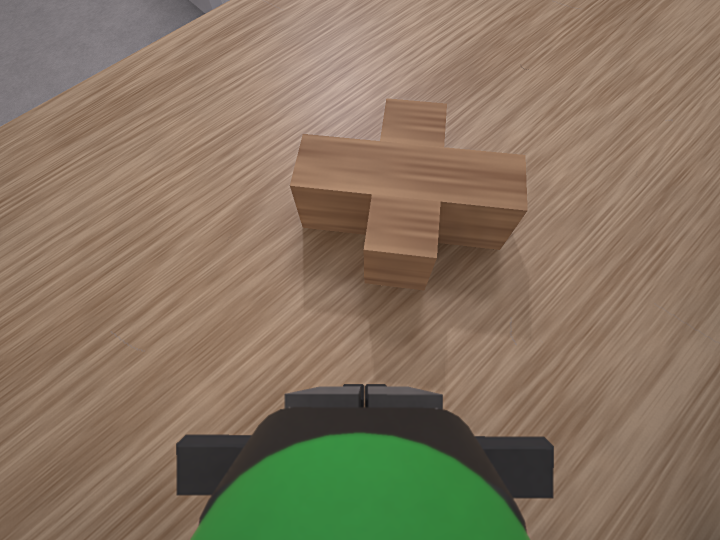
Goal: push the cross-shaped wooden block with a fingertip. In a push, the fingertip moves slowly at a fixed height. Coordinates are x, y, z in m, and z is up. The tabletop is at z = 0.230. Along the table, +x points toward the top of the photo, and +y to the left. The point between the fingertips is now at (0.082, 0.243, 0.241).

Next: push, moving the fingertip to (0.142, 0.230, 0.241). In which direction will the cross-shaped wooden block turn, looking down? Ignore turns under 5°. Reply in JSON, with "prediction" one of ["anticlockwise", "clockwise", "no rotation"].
{"prediction": "no rotation"}

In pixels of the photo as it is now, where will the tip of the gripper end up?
(394, 250)

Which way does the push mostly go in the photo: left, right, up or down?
up

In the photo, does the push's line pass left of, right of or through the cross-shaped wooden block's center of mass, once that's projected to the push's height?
Through it
